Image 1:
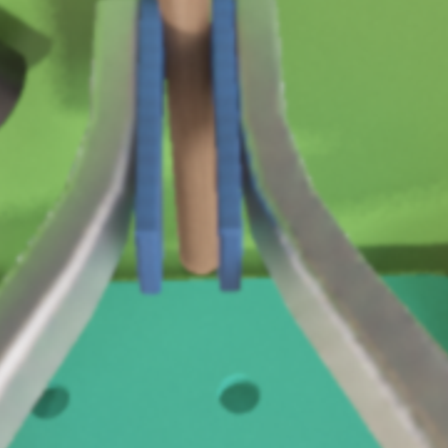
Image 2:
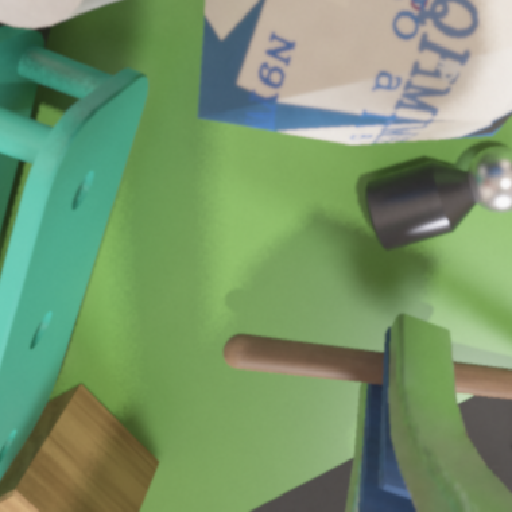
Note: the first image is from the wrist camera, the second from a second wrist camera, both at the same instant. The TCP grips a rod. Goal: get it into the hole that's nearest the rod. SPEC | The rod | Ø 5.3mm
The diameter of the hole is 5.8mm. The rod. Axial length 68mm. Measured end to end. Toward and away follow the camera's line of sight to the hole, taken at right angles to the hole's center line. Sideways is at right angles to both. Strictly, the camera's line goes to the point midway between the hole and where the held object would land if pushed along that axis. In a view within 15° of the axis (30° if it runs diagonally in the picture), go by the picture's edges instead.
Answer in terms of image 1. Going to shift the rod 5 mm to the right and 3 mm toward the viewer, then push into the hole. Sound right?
No. Tilt the rod's back end 2 degrees to the right and 14 degrees toward the viewer, pivoting on its tip. Then make that move, and slide it straight in.
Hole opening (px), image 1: (239, 394)
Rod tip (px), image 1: (201, 267)
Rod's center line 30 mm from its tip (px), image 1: (188, 62)
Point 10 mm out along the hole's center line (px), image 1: (239, 358)
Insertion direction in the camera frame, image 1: [0.00, 0.69, 0.73]
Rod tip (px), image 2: (223, 348)
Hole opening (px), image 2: (40, 330)
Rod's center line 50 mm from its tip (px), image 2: (490, 381)
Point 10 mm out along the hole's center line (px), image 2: (105, 351)
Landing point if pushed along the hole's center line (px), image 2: (59, 292)
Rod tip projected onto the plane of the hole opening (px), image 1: (204, 371)

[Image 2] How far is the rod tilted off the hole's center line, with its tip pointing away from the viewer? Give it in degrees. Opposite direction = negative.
-9

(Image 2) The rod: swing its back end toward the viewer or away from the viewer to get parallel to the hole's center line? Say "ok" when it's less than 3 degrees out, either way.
Toward
